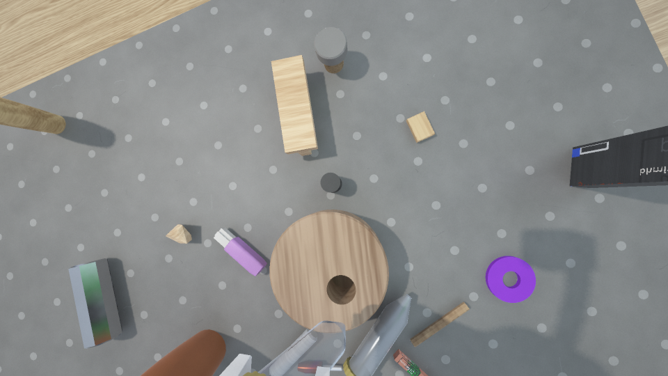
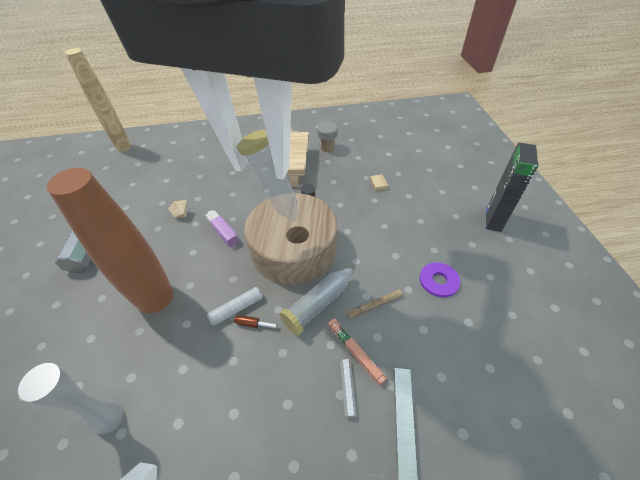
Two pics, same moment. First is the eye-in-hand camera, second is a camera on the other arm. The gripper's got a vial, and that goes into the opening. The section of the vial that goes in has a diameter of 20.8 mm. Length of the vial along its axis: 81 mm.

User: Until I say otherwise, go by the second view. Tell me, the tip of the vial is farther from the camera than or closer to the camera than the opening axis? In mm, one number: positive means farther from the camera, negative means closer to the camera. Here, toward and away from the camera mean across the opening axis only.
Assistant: -11
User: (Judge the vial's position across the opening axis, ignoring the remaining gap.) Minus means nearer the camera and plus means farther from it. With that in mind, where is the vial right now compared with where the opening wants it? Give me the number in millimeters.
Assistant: -11 mm
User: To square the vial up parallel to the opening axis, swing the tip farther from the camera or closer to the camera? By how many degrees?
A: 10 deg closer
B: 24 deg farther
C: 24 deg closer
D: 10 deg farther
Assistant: D
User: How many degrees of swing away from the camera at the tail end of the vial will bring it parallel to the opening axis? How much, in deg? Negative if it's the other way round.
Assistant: -10
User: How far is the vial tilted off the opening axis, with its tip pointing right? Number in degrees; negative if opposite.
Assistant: 17
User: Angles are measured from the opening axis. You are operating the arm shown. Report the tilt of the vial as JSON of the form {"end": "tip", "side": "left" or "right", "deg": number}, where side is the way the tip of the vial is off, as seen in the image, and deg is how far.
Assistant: {"end": "tip", "side": "right", "deg": 17}
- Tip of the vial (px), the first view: (341, 326)
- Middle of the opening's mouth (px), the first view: (341, 289)
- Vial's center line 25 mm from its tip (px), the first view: (323, 345)
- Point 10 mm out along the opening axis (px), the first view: (340, 294)
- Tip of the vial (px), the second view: (294, 220)
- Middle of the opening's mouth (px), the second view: (297, 234)
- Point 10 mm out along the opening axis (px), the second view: (296, 227)
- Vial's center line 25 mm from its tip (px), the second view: (283, 198)
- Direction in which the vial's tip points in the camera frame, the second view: [0.34, 0.70, 0.63]
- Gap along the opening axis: 33 mm
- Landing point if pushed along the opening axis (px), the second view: (297, 243)
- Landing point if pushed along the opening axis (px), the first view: (344, 304)
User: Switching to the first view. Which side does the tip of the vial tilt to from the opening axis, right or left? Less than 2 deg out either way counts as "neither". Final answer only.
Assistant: Right
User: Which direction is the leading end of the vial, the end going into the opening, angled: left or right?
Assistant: right
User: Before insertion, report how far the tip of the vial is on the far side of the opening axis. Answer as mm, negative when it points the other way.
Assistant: 11
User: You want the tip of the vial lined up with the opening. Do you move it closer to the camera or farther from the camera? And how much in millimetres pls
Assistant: 11 mm closer
